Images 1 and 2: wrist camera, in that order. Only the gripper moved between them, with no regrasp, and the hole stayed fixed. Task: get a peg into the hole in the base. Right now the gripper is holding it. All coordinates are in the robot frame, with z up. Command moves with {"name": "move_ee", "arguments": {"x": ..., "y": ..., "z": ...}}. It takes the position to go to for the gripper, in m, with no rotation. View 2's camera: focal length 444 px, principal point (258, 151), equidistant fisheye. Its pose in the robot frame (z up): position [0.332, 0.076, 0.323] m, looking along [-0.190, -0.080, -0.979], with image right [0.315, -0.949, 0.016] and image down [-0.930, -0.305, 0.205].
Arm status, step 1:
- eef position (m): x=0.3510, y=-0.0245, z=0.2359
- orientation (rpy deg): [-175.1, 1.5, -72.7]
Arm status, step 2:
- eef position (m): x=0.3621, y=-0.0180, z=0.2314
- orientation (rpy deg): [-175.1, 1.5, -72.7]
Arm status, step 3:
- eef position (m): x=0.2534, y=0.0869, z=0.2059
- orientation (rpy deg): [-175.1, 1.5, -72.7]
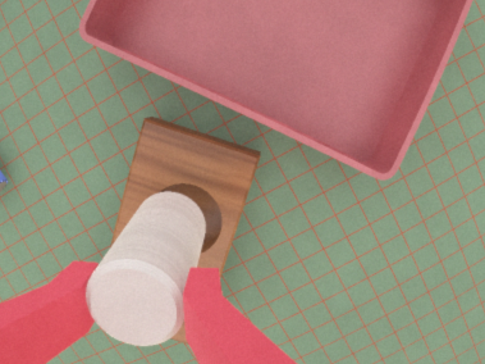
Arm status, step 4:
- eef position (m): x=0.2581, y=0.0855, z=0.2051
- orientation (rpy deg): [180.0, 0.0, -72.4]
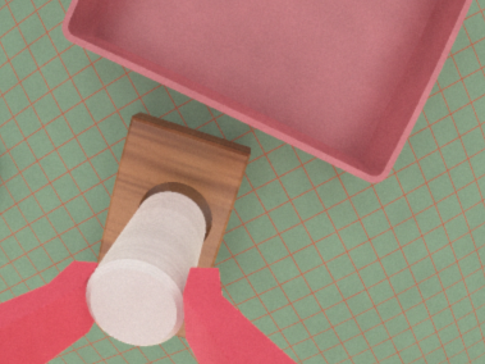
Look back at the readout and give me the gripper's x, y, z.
x=0.2581, y=0.0855, z=0.2051

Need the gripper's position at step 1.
x=0.3510, y=-0.0245, z=0.2359
